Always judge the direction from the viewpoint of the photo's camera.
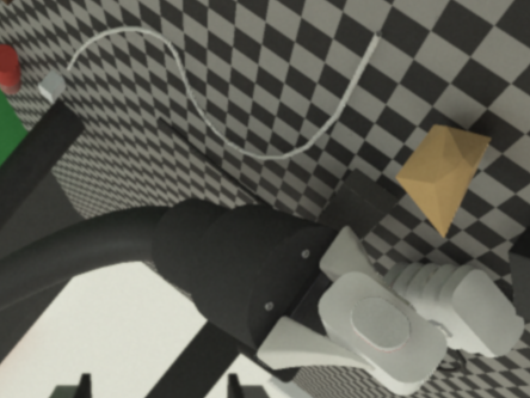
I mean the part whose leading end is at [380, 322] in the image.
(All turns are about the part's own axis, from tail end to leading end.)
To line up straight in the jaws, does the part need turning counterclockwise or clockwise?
counterclockwise
